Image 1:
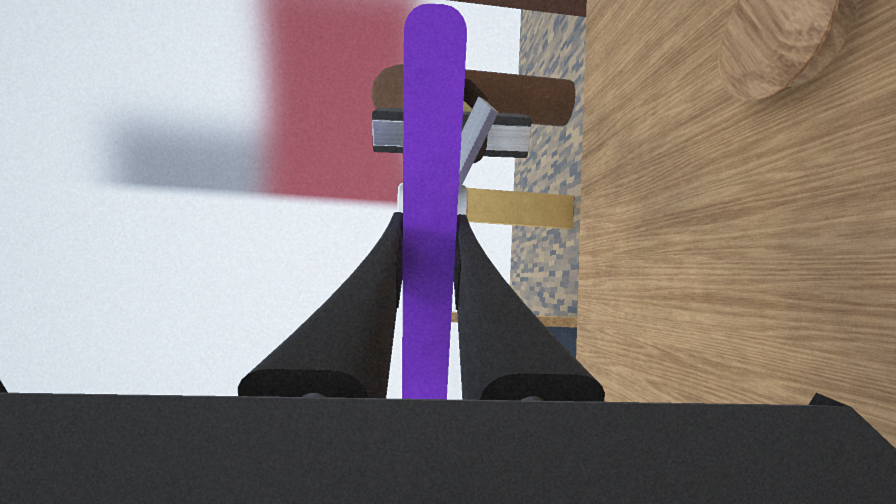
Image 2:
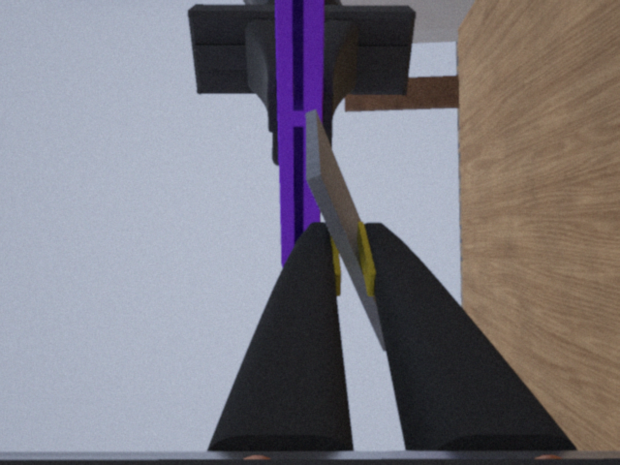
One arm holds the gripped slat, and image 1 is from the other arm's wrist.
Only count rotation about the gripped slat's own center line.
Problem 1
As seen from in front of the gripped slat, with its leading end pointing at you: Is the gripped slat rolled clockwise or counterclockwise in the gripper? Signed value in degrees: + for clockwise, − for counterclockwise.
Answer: 22.8
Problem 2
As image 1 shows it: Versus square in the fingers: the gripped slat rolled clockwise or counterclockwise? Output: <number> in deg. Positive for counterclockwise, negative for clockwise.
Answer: -22.8
